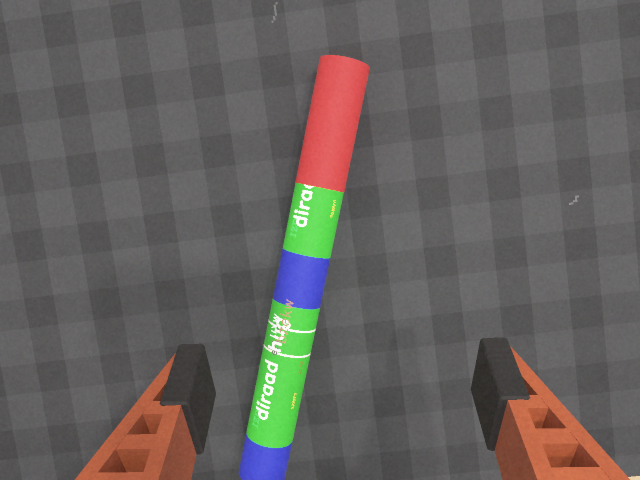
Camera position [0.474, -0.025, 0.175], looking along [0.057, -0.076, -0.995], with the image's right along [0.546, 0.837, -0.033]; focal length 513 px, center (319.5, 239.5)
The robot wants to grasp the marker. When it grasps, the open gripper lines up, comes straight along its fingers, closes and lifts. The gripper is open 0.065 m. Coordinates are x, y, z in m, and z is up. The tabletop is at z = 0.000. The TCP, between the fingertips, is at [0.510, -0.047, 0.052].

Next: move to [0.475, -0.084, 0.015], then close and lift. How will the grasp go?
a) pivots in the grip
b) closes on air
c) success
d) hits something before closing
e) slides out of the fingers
d

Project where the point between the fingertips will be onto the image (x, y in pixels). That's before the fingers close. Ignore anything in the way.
[183, 298]

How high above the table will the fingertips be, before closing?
0.015 m

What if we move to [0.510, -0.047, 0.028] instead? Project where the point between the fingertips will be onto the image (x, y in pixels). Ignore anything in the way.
[340, 338]

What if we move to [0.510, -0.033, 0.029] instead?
[381, 314]
